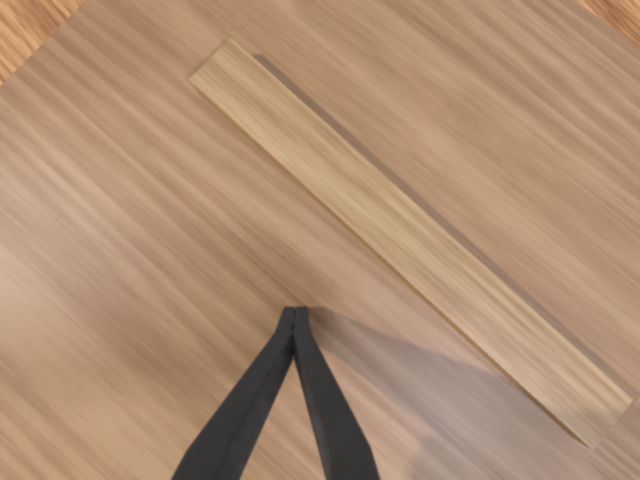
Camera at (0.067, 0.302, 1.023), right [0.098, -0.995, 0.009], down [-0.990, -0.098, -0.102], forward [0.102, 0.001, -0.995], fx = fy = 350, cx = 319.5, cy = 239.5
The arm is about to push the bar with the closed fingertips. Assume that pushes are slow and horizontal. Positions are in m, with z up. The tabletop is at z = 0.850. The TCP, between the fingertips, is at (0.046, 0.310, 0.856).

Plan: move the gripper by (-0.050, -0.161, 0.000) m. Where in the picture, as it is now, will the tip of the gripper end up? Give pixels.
(638, 465)

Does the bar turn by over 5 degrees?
No.

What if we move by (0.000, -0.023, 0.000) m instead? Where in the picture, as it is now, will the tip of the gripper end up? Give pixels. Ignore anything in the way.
(345, 324)

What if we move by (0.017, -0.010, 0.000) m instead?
(320, 284)
